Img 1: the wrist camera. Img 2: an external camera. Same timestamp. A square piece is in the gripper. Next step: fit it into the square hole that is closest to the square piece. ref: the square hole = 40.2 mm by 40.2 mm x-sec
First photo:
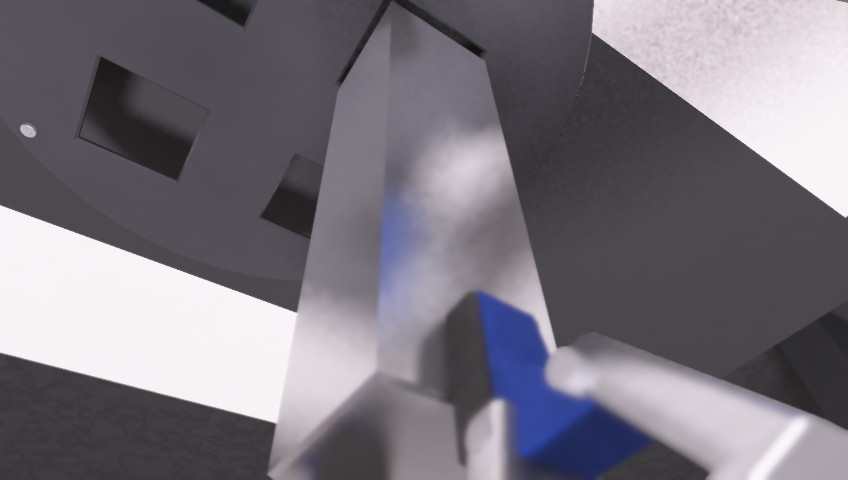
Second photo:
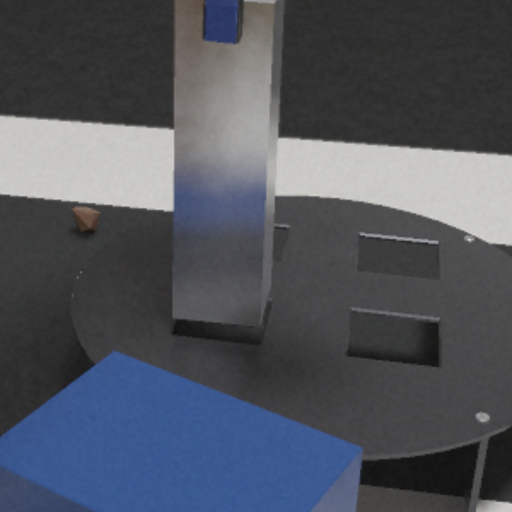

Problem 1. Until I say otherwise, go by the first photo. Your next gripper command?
Swing the square piece's back end 3 degrees nearer to the camera, pivoting on its tip. Then push it straight in.
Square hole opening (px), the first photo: (410, 67)
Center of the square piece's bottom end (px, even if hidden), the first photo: (410, 75)
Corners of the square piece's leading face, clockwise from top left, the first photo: (393, 3), (480, 60), (424, 134), (341, 89)
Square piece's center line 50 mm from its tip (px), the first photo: (411, 150)
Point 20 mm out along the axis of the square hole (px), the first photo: (410, 90)
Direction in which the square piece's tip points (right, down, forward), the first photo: [-0.03, -0.69, 0.73]
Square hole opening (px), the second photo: (222, 315)
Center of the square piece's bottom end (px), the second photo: (222, 303)
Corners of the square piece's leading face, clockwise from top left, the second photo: (190, 281), (268, 289), (258, 327), (174, 319)
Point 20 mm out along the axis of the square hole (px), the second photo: (224, 277)
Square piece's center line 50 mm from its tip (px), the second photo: (225, 203)
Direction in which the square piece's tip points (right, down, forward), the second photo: [-0.03, 0.92, 0.39]
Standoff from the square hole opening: 6.3 mm
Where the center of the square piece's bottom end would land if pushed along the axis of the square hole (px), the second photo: (222, 315)
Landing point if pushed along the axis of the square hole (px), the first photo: (409, 68)
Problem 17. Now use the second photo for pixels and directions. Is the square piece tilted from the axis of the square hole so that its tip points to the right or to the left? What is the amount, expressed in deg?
Right, 1 degree
